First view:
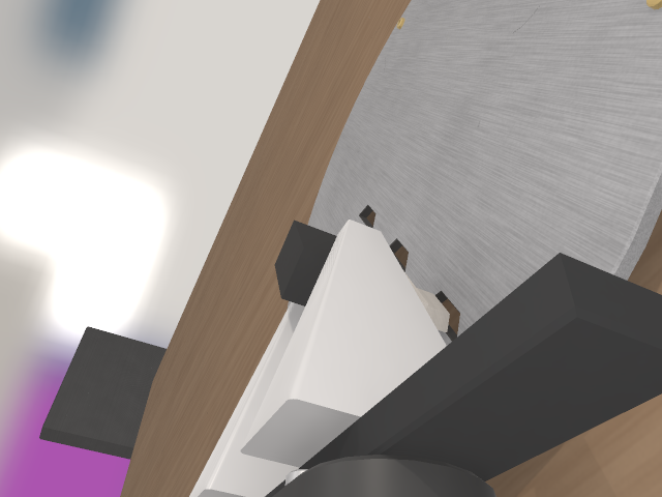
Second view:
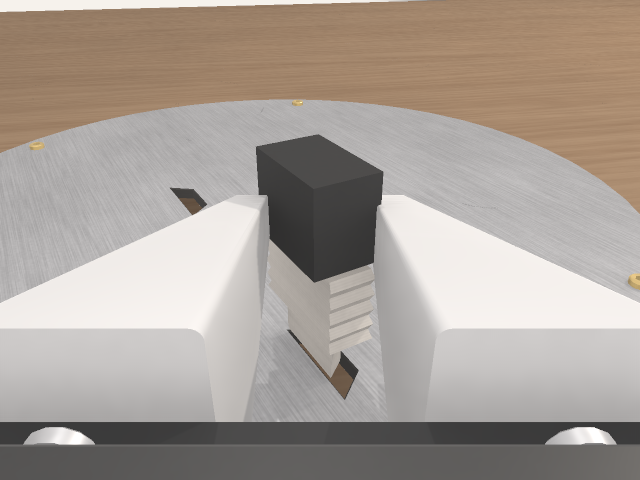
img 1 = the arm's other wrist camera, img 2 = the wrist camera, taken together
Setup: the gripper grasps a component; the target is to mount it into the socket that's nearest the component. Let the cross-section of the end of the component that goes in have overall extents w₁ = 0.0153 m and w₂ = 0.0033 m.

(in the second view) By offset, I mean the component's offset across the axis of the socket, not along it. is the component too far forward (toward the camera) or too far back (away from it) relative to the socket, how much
too far back, 1.7 mm
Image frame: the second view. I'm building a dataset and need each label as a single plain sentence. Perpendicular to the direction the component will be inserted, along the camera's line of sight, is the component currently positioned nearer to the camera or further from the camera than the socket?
It is positioned further from the camera.
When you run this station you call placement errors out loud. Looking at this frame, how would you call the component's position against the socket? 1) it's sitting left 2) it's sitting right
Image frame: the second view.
1
